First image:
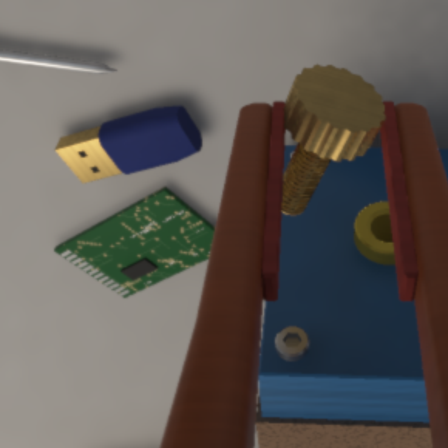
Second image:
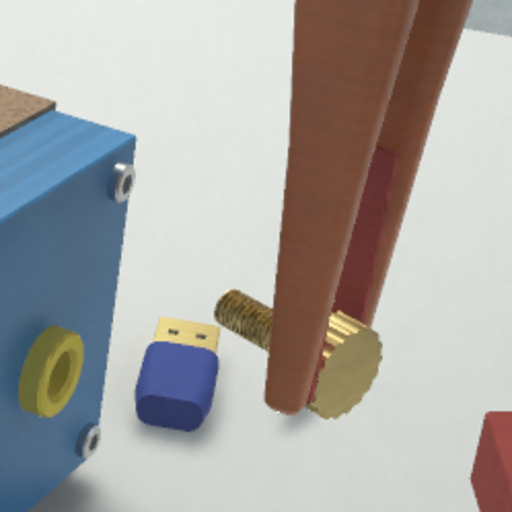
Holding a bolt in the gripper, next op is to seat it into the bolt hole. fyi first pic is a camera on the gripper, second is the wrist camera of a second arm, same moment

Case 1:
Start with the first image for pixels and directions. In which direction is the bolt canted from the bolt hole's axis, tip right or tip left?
left
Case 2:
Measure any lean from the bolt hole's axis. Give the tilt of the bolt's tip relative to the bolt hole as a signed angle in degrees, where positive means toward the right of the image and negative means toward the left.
-19°
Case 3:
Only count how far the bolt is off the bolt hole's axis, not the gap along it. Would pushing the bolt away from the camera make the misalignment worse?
No
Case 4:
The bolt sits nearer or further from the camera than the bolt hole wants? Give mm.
Nearer, 10.7 mm.
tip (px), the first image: (289, 202)
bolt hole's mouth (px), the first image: (389, 225)
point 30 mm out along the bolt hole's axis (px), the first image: (403, 106)
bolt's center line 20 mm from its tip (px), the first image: (330, 118)
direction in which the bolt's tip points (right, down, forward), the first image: [-0.33, 0.69, 0.64]
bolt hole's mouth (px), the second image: (62, 376)
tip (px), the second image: (226, 306)
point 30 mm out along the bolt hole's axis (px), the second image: (243, 443)
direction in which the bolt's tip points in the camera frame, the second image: [-0.64, -0.47, 0.62]
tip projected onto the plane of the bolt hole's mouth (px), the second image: (128, 272)
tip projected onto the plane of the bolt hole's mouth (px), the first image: (291, 264)
